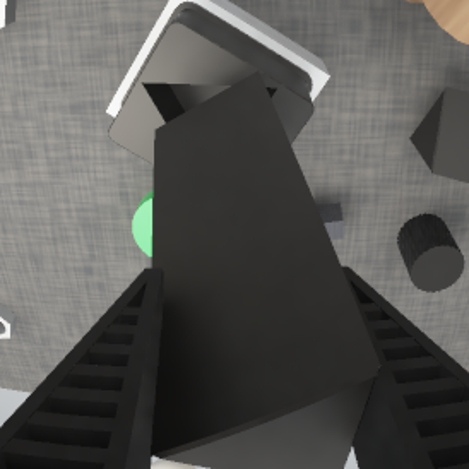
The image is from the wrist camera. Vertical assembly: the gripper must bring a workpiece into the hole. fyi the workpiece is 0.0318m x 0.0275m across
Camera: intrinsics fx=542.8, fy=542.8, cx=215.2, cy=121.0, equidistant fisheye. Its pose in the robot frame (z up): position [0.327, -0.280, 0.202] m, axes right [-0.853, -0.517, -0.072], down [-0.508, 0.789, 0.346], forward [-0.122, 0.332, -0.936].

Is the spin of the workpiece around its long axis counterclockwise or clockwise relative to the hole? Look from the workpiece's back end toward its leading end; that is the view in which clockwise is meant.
Counterclockwise

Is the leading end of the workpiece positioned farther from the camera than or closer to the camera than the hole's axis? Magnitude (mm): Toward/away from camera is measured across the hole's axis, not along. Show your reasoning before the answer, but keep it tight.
Leading end at (222, 125), hole at (208, 122)
Gap along the axis ≈ 8.9 mm
Pushed straight in, it lands at (224, 114)
Its miss has a component of 10.6 px closer to the camera
Scale that way ≈ 3.28 px/mm
Offset = 10.6 / 3.28 = 3.2 mm
Answer: Closer, 3.2 mm

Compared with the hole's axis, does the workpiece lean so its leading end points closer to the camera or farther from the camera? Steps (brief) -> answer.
Leading end at (222, 125)
50 mm back along its center line: (248, 243)
If it were straight, that would be at (206, 221)
The difference has a component of 16.4 px farther from the camera
At about 4.49 px/mm, that's 16.4 / 4.49 = 3.7 mm
Its back end leans asin(3.7 / 50) = 4° that way, so its leading end points closer to the camera
Answer: Closer

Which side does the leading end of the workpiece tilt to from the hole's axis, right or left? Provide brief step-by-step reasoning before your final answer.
Leading end at (222, 125)
50 mm back along its center line: (248, 243)
If it were straight, that would be at (206, 221)
The difference has a component of 45.6 px right
At about 5.3 px/mm, that's 45.6 / 5.3 = 8.6 mm
Its back end leans asin(8.6 / 50) = 10° that way, so its leading end points left
Answer: Left

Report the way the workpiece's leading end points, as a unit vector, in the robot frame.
[0.19, -0.01, -0.98]

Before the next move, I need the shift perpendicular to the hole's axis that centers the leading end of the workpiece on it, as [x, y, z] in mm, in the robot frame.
[2.8, 4.5, 0.0]

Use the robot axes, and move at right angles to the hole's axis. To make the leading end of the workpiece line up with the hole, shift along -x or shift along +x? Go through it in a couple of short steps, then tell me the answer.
Move right ≈ -4.2 mm, along [-0.94, -0.35, 0.00]
Move farther from the camera ≈ 3.2 mm, along [-0.35, 0.94, 0.00]
x: -4.2 × -0.94 + 3.2 × -0.35 = 2.8 mm
Answer: +x

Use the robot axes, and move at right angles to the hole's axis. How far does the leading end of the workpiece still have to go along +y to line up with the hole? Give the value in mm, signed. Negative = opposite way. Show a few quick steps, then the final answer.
Move right ≈ -4.2 mm, along [-0.94, -0.35, 0.00]
Move farther from the camera ≈ 3.2 mm, along [-0.35, 0.94, 0.00]
y: -4.2 × -0.35 + 3.2 × 0.94 = 4.5 mm
Answer: 4.5

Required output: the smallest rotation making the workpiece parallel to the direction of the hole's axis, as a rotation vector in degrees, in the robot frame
[1, 11, 0]

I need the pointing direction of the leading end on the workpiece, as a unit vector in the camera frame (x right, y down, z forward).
[-0.08, -0.44, 0.89]
